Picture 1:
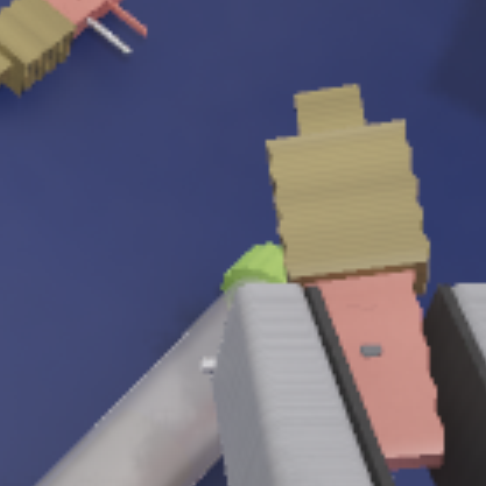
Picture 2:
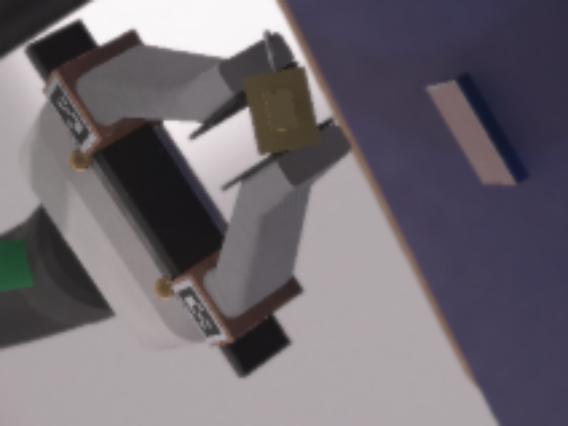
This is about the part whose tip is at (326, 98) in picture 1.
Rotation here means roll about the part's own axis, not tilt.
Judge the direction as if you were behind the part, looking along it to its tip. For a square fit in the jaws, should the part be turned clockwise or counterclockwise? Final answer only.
clockwise
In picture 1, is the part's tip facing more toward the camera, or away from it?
away
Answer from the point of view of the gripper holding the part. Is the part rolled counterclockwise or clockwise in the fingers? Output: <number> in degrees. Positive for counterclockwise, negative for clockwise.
+20.9
